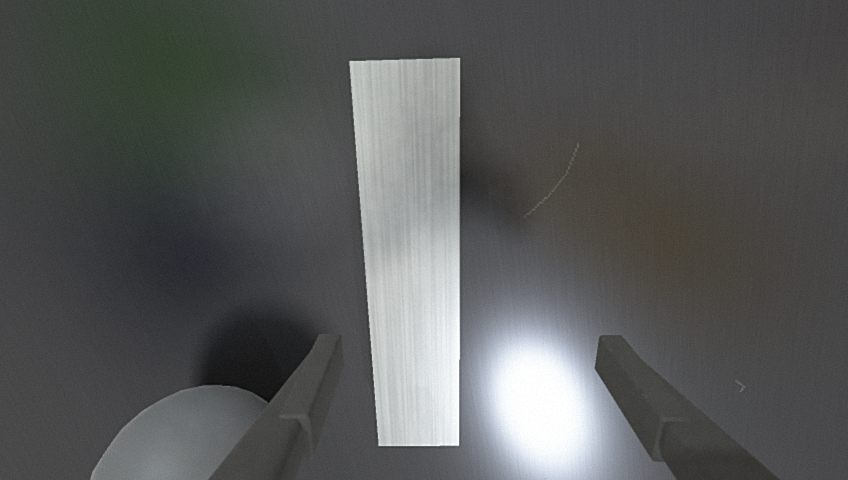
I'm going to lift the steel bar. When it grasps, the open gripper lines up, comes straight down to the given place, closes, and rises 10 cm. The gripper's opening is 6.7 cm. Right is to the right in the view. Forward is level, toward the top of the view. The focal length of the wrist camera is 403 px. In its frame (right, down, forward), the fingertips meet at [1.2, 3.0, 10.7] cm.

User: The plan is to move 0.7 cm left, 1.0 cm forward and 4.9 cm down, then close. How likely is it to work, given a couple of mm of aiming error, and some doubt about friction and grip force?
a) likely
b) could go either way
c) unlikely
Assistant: a

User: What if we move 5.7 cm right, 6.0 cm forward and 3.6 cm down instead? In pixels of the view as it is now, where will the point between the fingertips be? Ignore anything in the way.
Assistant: [655, 112]

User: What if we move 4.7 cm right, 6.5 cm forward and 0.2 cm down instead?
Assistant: [695, 90]

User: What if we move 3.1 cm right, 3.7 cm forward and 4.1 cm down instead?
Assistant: [554, 184]

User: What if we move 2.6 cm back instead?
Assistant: [465, 429]

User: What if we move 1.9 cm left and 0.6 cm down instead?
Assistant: [399, 339]

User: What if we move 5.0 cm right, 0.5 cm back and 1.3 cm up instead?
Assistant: [687, 403]

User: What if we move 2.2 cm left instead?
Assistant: [385, 350]
